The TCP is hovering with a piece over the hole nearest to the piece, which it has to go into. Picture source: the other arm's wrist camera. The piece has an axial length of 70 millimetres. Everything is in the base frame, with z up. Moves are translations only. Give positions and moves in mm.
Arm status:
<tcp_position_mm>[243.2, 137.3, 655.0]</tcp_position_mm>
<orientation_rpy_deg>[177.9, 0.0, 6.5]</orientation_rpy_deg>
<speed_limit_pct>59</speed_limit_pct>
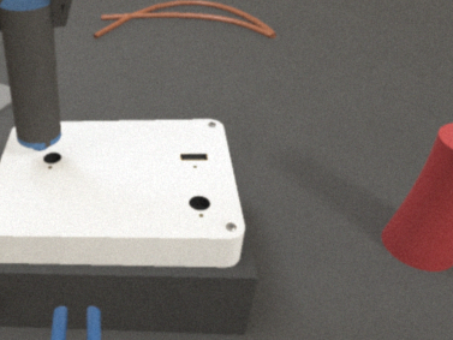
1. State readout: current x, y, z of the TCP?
[243.2, 137.3, 655.0]

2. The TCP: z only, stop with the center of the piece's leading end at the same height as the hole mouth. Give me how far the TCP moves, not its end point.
[0.0, 0.0, -9.7]

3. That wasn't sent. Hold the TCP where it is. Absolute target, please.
[243.2, 137.3, 655.0]
